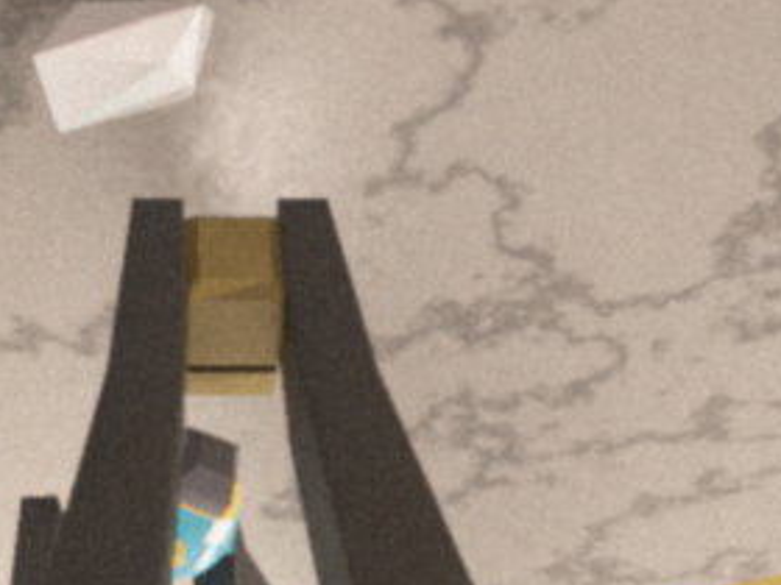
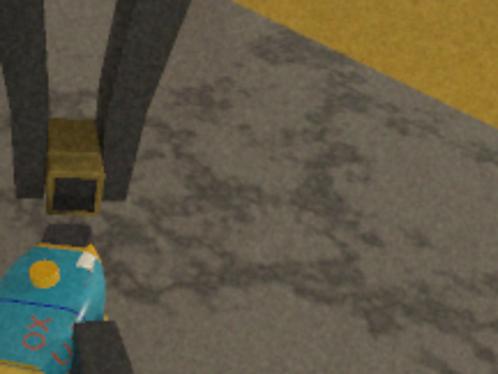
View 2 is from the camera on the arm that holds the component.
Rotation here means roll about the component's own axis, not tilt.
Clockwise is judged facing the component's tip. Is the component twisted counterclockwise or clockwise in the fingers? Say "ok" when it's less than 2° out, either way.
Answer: Clockwise
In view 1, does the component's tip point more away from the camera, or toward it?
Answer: Toward
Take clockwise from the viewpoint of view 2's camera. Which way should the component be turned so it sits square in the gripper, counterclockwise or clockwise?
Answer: Clockwise
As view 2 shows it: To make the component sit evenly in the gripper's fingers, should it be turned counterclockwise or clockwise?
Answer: Clockwise
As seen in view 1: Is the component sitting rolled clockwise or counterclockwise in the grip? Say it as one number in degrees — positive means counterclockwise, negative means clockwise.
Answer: -11.5
